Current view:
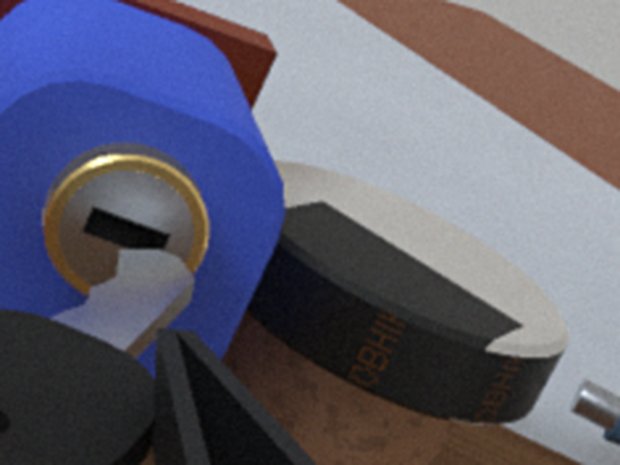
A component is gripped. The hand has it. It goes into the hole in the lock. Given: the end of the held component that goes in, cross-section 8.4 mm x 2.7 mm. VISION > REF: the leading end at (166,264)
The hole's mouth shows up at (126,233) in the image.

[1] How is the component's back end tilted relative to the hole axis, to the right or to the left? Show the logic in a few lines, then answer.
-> Leading end at (166,264)
30 mm back along its center line: (28,396)
If it were straight, that would be at (200,427)
The difference has a component of 166.0 px to the left
At about 11.84 px/mm, that's 166.0 / 11.84 = 14.0 mm
Its back end leans asin(14.0 / 30) = 28° that way, so its leading end points to the right
Final answer: left

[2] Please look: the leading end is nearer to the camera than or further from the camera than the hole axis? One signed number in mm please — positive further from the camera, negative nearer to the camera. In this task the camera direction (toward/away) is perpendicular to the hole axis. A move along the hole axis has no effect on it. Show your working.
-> Leading end at (166,264), hole at (126,233)
Gap along the axis ≈ 3.5 mm
Pushed straight in, it lands at (163,249)
Its miss has a component of 22.1 px further from the camera
Scale that way ≈ 8.63 px/mm
Offset = 22.1 / 8.63 = 2.6 mm
Final answer: 2.6

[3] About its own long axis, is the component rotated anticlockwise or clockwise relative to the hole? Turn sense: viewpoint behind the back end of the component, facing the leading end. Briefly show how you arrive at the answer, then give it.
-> Across its leading end, its midline runs from (155,260) to (177,268)
Matched to the hole, that would run from (156,258) to (176,270)
So it's rolled about 13° anticlockwise
Final answer: anticlockwise

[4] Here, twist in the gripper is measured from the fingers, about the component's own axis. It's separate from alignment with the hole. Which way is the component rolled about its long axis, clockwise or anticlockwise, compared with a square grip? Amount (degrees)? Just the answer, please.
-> 7 degrees clockwise

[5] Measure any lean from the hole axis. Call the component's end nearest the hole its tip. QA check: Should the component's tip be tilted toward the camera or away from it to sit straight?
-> The tip should be tilted 6° toward the camera.

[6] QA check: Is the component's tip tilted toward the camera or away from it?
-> The tip is tilted 6° away from the camera.
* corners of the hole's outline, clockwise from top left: (92,205), (171,234), (159,260), (81,231)
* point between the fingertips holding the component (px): (20,379)
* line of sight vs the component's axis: 33 degrees
